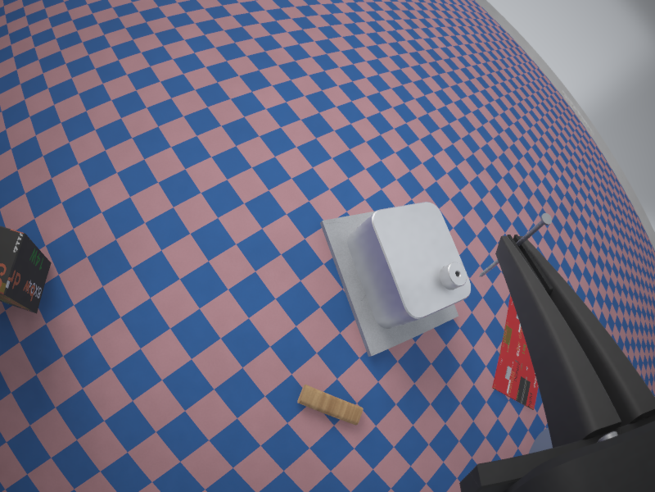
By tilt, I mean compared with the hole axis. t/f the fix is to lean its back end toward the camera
false

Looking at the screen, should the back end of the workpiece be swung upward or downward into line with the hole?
downward

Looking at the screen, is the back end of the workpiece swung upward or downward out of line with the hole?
upward

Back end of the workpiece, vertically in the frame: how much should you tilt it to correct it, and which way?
8°, down

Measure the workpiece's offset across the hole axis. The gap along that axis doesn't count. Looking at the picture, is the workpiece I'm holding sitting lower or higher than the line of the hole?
lower

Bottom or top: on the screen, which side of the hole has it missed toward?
bottom
